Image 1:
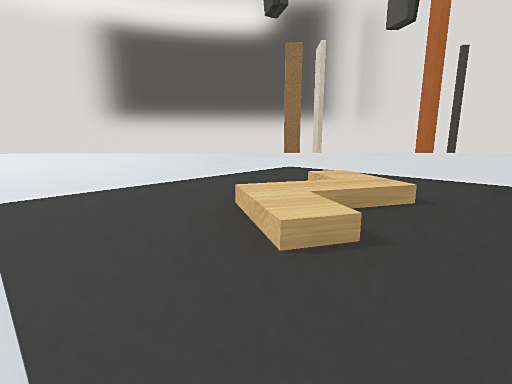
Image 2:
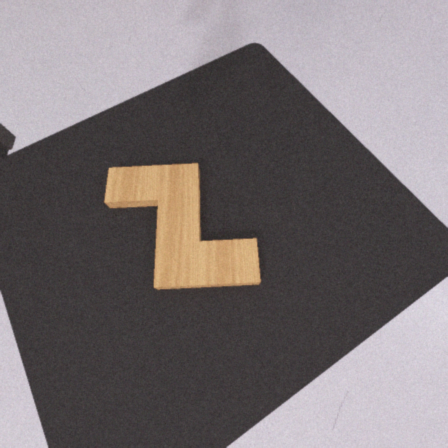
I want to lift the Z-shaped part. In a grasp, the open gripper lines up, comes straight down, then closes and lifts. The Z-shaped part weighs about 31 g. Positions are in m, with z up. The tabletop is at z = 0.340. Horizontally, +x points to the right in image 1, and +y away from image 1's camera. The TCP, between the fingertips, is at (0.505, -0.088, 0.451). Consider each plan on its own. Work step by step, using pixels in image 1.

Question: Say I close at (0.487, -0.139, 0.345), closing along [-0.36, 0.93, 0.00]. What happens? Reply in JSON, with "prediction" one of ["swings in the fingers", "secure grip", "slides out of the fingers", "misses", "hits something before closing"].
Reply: Open fingertips: (291, 181) and (385, 211)
Their height above the table: 0.005 m
Way in: clear.
The fingers overlap it by 0.005 m from their tips.
Width at the pads: 0.030 m
Once gripped, the pads press on it head-on.
Weight: about 31 g
Center of mass: (324, 193), 0.002 m horizontally from the middle of where it's gripped
The pads can hold that.
Answer: {"prediction": "secure grip"}

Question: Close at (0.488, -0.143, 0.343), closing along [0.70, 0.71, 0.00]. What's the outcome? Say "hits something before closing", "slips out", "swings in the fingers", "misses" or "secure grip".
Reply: Open fingertips: (280, 212) and (362, 187)
Their height above the table: 0.003 m
Way in: a finger hits the Z-shaped part at (352, 175).
Answer: hits something before closing
